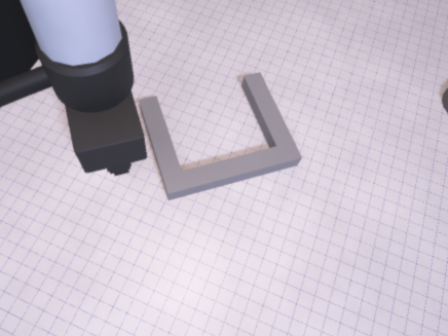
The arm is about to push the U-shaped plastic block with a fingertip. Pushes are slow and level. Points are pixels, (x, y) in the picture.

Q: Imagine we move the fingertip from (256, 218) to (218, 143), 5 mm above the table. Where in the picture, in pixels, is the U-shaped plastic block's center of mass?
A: (221, 143)

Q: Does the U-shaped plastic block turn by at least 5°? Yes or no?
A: No
